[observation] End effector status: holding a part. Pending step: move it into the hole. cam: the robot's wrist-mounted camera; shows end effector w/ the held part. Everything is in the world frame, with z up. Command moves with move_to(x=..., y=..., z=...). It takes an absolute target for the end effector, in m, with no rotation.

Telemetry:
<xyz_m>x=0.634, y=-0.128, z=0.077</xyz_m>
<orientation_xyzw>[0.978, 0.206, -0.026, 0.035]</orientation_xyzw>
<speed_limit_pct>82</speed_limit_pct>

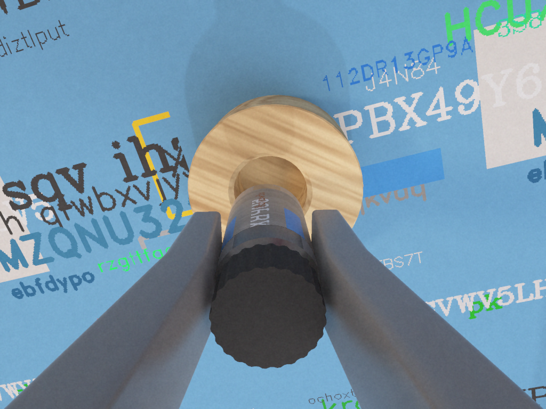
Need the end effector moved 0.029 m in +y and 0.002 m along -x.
move_to(x=0.632, y=-0.099, z=0.077)
